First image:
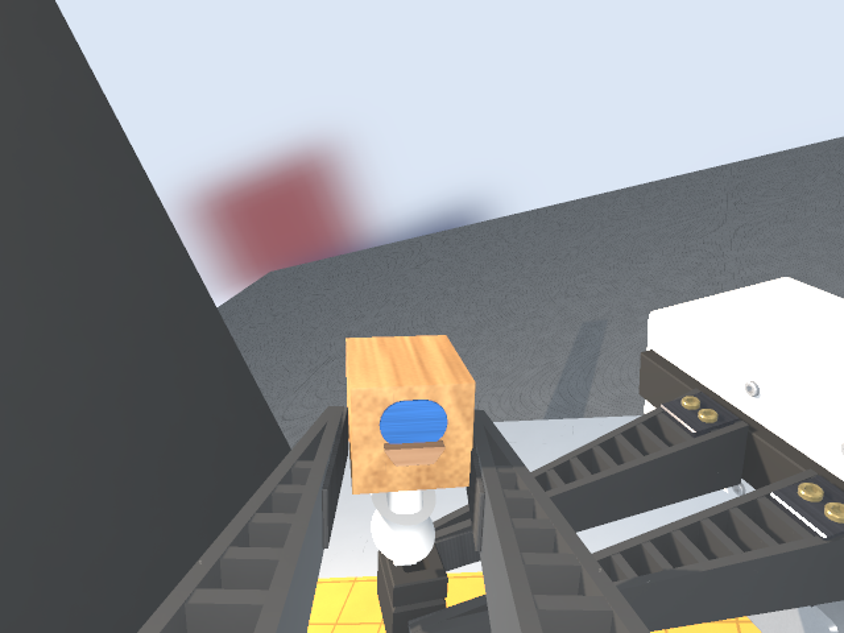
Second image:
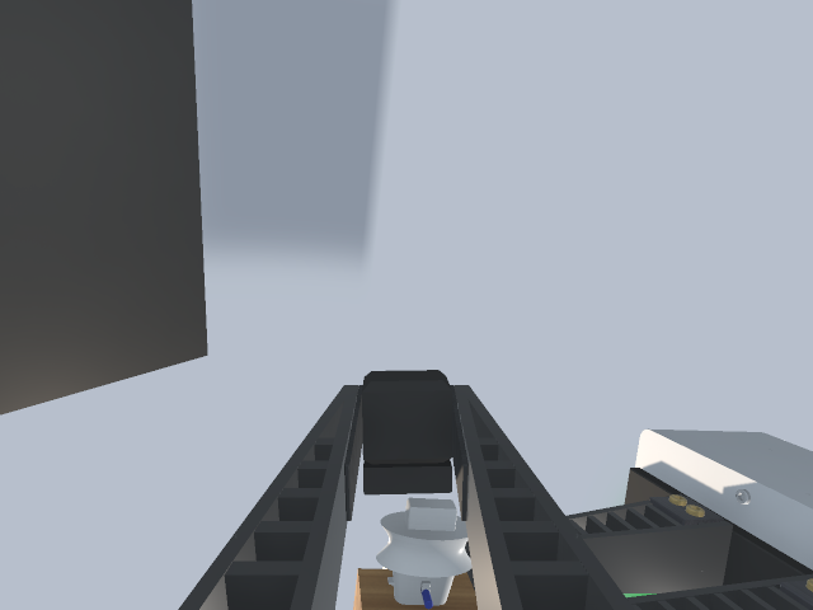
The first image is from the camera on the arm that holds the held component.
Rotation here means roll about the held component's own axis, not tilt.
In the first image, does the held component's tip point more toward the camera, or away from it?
away
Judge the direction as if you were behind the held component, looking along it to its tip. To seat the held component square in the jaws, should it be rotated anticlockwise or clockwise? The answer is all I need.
clockwise
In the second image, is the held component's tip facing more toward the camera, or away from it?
toward
